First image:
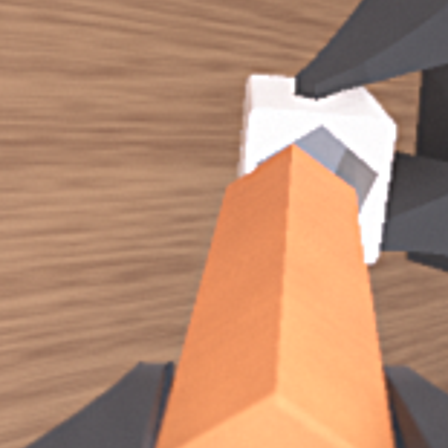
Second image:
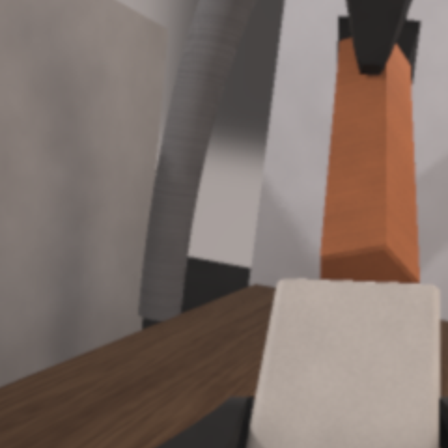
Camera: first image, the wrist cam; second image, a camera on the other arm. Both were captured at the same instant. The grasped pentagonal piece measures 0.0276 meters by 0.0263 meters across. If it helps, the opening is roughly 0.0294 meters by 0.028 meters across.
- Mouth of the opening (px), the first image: (314,188)
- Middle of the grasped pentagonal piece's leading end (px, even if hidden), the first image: (290,206)
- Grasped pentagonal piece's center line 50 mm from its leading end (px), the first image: (284,301)
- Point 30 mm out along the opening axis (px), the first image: (326,226)
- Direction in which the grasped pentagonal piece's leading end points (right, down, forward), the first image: [0.09, -0.35, 0.93]
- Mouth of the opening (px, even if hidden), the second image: (359,323)
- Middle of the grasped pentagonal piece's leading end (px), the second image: (364,282)
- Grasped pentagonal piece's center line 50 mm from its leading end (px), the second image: (368,160)
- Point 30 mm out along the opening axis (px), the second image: (368,228)
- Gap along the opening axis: 17.1 mm
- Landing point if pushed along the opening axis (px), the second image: (359,338)
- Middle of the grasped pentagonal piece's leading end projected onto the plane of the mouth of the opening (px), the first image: (286,186)
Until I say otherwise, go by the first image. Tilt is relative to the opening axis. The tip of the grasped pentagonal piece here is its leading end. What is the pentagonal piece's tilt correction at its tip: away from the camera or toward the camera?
The tip needs 2° away from the camera.
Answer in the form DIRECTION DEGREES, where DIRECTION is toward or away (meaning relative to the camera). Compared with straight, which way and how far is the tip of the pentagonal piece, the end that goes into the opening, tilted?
toward 2
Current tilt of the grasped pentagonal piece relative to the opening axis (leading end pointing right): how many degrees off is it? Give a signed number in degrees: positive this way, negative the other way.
5
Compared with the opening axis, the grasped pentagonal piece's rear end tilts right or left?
Left
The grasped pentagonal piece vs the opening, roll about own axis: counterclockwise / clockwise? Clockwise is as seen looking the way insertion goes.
Counterclockwise
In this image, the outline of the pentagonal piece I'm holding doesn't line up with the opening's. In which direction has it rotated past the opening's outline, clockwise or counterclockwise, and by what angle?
Counterclockwise, 4°.
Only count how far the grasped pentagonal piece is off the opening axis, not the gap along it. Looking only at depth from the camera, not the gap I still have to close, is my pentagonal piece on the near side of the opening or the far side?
It's on the near side.
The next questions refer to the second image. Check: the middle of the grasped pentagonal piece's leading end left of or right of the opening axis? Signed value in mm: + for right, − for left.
0.4
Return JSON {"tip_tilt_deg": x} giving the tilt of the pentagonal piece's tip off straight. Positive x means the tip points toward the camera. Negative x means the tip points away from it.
{"tip_tilt_deg": 4}
